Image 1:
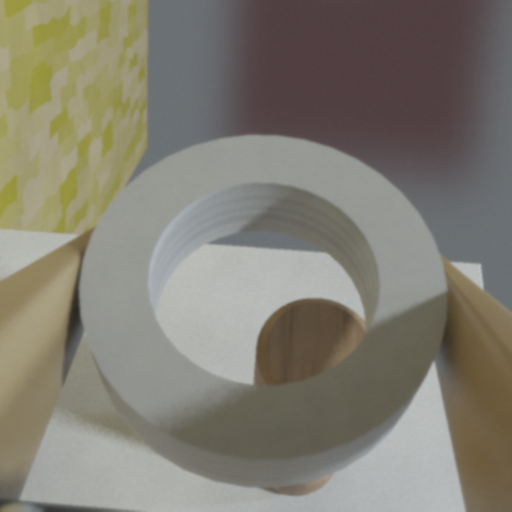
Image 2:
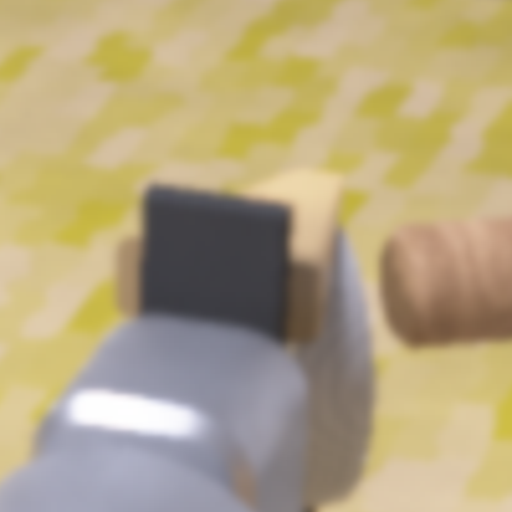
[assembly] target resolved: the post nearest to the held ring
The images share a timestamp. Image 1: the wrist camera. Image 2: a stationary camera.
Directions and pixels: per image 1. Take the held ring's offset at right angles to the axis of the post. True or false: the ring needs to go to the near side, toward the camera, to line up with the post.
False
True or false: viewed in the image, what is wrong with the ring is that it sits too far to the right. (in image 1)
False
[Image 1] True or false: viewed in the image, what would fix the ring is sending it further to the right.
True
